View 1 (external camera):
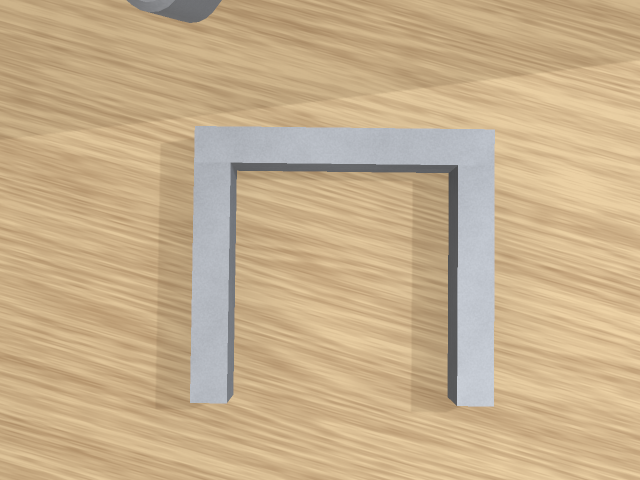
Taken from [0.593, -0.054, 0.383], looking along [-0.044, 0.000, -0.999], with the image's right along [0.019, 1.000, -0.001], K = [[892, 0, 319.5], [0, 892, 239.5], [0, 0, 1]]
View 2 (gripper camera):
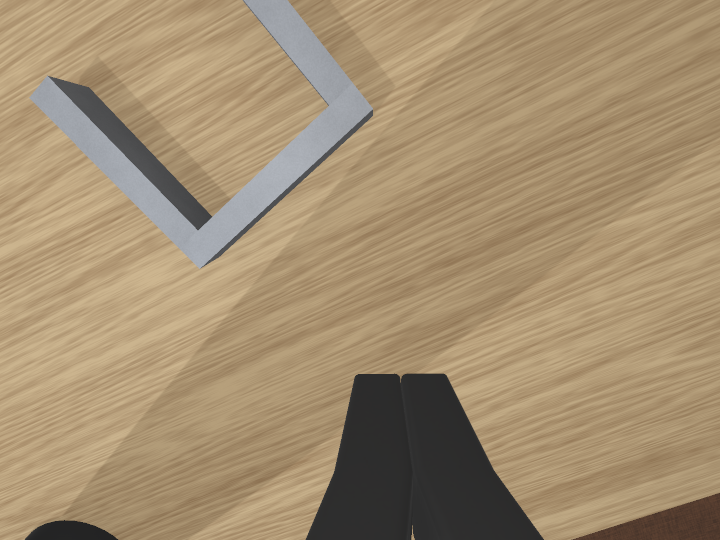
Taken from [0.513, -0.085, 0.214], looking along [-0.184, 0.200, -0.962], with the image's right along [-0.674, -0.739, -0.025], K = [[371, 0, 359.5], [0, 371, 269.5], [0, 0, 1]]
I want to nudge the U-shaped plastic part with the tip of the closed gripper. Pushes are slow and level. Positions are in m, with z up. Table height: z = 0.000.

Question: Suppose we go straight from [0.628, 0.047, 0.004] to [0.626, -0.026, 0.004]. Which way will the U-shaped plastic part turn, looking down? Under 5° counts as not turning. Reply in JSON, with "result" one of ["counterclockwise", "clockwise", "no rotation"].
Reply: {"result": "clockwise"}
